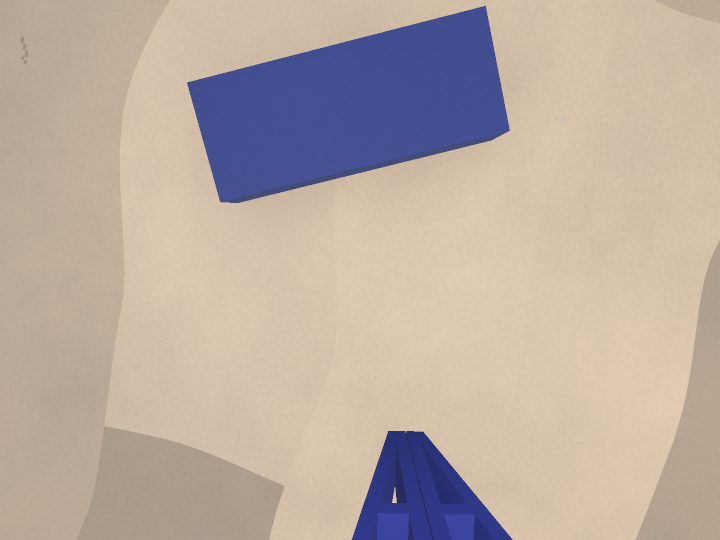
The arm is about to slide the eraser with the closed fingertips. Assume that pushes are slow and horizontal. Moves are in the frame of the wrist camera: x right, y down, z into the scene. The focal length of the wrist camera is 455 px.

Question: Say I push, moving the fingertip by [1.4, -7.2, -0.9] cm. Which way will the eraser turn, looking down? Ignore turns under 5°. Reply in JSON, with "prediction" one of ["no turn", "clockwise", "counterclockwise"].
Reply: {"prediction": "counterclockwise"}

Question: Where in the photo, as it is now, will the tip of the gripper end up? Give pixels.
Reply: [484, 89]

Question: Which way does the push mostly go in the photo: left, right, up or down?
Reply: up

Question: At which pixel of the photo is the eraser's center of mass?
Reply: [350, 113]

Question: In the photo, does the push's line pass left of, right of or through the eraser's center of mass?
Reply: Right of it
